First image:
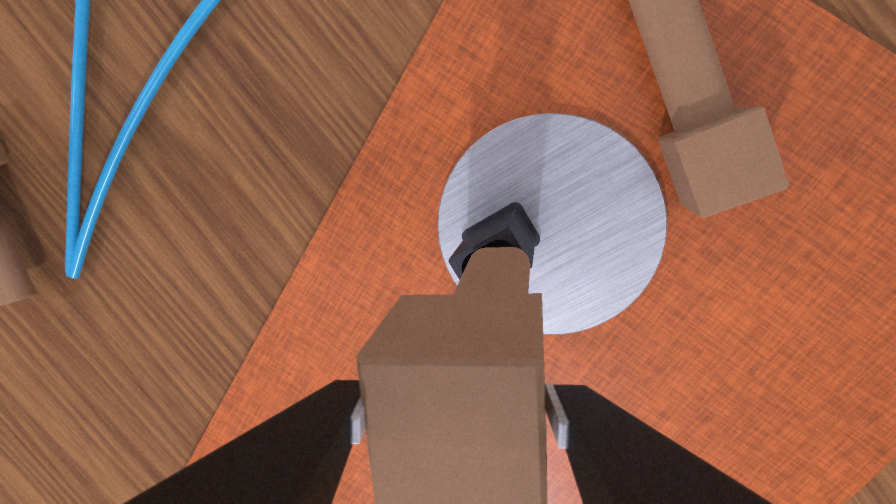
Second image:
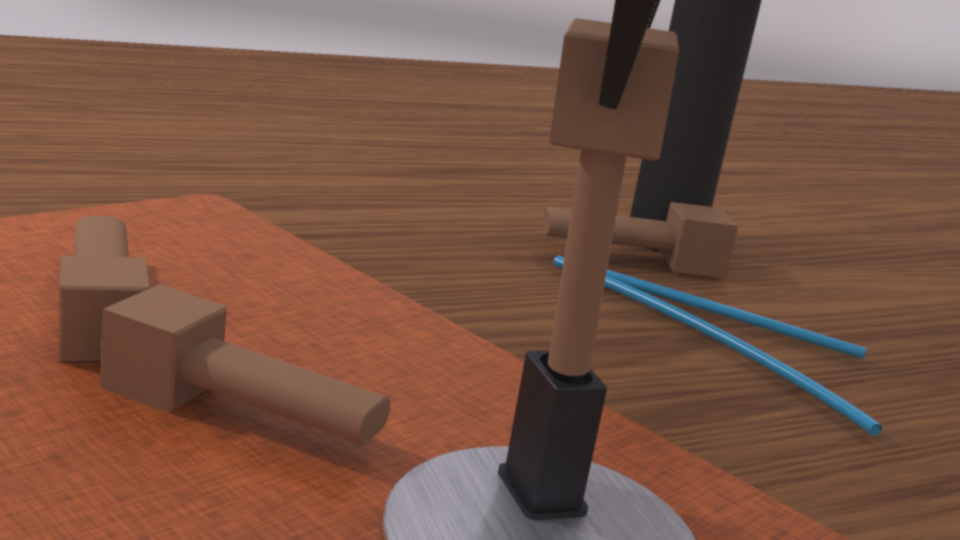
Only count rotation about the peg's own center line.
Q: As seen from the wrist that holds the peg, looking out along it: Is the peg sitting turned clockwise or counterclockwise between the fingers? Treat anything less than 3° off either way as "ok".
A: Counterclockwise
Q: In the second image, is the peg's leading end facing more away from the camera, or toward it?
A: Away
